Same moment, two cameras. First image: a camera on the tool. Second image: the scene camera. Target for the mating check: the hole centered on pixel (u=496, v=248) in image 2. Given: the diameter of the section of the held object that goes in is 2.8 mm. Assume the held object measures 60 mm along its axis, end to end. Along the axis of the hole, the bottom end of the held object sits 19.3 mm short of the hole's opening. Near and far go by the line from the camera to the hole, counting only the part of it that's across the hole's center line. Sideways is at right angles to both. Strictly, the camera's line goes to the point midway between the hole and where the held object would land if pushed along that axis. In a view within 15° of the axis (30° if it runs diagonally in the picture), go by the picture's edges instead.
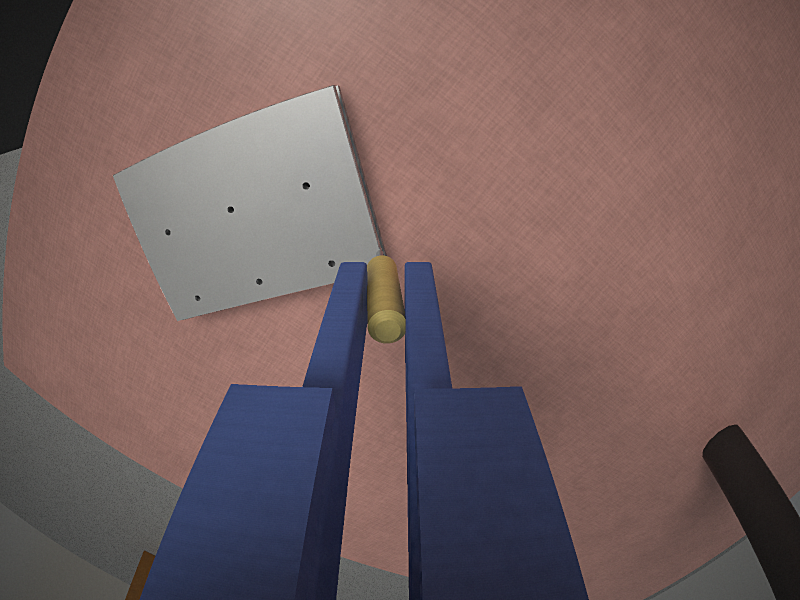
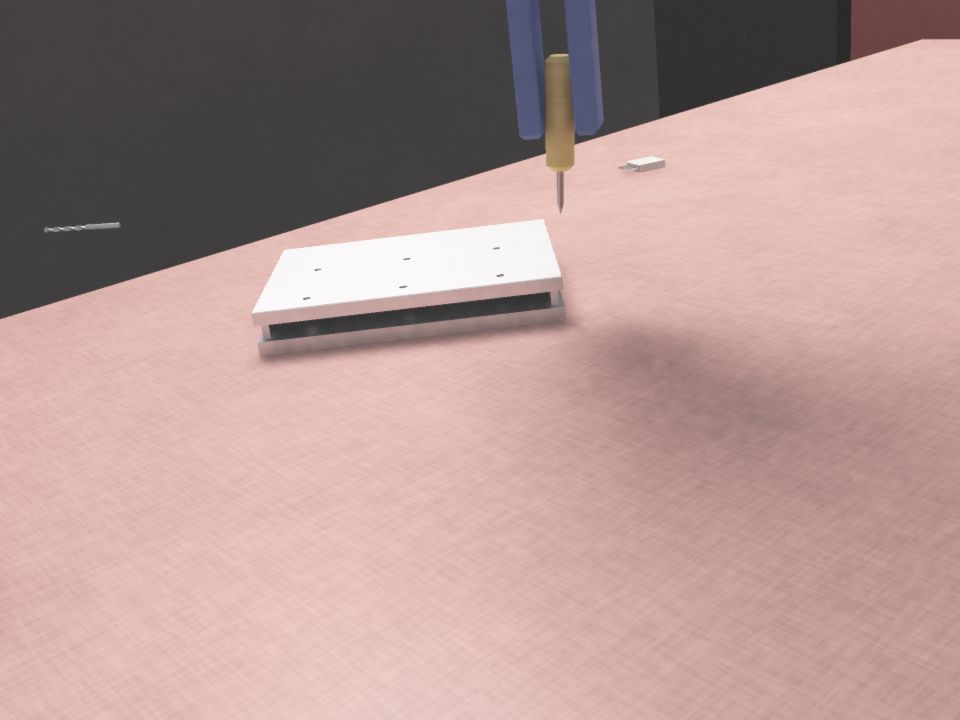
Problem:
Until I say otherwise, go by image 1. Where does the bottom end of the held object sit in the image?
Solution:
(379, 249)
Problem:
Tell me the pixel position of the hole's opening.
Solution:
(306, 185)
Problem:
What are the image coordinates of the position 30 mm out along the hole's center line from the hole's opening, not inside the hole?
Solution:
(288, 204)
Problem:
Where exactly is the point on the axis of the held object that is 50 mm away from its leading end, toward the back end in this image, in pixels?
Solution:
(385, 312)
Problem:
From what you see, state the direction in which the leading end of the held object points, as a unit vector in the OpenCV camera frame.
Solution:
[-0.08, -0.48, 0.88]
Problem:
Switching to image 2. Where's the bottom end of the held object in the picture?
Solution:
(560, 214)
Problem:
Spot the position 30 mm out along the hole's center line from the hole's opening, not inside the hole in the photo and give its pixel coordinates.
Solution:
(488, 178)
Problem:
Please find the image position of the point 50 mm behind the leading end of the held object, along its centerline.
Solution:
(559, 83)
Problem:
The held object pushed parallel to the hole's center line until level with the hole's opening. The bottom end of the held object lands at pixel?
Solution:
(564, 261)
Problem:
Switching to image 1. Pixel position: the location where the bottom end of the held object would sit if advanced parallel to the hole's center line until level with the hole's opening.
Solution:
(381, 233)
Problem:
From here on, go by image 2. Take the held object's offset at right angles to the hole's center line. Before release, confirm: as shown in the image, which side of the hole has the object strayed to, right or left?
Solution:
Right
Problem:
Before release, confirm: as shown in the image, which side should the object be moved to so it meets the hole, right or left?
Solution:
Left
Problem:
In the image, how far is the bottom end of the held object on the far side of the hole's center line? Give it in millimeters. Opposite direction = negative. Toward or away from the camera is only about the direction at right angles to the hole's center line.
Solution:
-29
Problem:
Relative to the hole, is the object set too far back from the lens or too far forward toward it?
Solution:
Too far forward toward the lens, 29 mm.
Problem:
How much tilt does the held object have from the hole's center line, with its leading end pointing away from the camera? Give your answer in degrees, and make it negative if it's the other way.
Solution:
1
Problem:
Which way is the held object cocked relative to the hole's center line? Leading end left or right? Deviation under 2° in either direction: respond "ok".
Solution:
Left
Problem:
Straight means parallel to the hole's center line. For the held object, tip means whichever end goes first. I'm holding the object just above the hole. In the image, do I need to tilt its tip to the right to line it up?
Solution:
Yes
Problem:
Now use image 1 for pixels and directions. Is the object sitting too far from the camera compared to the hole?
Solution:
Yes
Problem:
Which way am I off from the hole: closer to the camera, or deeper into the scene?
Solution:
Deeper into the scene.
